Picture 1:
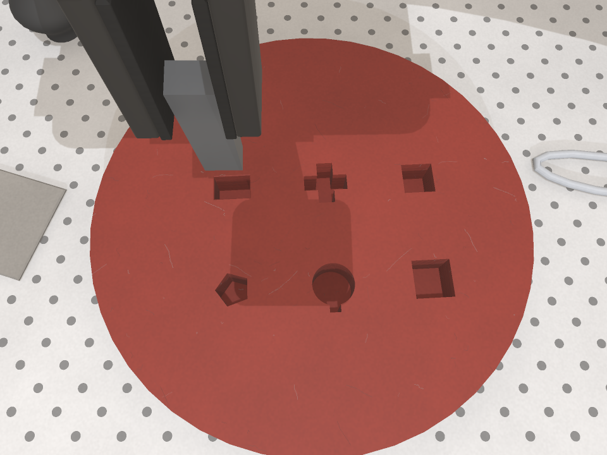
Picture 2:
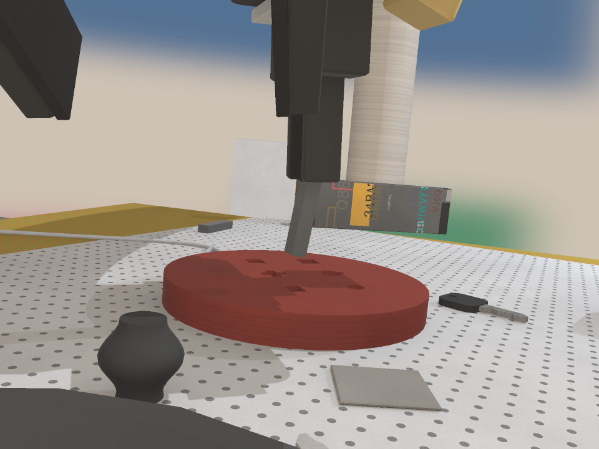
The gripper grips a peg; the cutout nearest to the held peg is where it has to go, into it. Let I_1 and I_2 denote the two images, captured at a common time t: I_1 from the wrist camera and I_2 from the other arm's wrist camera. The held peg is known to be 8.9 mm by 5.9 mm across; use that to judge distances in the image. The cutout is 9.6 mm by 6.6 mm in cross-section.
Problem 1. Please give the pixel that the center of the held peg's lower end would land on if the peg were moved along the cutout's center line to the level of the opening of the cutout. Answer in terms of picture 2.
(291, 288)

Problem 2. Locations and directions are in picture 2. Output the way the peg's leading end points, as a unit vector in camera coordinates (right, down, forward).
[-0.21, 0.98, 0.06]

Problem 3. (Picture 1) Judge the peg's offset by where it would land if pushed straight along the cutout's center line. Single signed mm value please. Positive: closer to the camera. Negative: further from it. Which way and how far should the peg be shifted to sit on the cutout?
1

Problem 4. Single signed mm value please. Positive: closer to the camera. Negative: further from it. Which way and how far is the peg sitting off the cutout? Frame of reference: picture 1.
-1

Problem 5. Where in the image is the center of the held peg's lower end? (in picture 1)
(224, 158)

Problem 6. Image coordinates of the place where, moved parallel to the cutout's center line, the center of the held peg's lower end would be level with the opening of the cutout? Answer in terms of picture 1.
(231, 182)

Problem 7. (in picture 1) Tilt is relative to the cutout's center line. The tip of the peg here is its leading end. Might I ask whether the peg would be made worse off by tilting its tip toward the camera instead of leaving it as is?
No

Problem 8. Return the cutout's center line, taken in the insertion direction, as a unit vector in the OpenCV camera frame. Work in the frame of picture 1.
[-0.01, 0.32, 0.95]

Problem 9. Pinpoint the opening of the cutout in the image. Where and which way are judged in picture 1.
(231, 186)

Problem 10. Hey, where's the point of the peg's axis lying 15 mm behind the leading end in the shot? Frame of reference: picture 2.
(302, 217)

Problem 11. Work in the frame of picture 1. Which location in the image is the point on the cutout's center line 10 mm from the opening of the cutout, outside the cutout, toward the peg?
(226, 170)

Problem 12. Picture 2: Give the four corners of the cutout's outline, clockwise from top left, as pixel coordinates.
(282, 285), (297, 285), (307, 291), (291, 291)

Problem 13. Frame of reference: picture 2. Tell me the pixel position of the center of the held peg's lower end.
(294, 254)

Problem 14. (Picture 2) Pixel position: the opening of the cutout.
(294, 288)

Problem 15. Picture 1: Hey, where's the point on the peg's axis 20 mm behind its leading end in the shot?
(210, 124)

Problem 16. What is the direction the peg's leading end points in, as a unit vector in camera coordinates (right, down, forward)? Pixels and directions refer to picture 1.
[-0.04, 0.19, 0.98]
